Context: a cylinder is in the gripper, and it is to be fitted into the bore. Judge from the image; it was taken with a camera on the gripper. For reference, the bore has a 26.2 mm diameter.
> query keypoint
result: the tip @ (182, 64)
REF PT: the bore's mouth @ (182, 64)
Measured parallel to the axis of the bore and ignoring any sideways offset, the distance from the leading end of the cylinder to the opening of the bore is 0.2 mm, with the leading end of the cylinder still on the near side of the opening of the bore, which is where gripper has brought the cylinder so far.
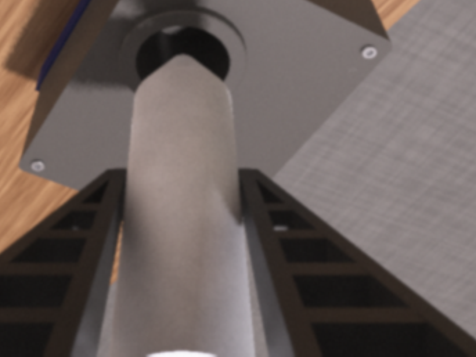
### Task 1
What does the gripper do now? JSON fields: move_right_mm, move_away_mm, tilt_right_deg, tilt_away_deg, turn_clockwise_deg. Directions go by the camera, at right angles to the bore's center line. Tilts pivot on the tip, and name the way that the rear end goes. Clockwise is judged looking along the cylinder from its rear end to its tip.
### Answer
{"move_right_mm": 0.0, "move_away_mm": -0.1, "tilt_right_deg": 0, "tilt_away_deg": 0, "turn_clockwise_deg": 0}
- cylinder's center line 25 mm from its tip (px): (182, 134)
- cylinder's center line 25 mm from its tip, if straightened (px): (182, 134)
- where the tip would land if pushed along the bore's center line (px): (182, 64)
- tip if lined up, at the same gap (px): (182, 64)
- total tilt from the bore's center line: 0.1°
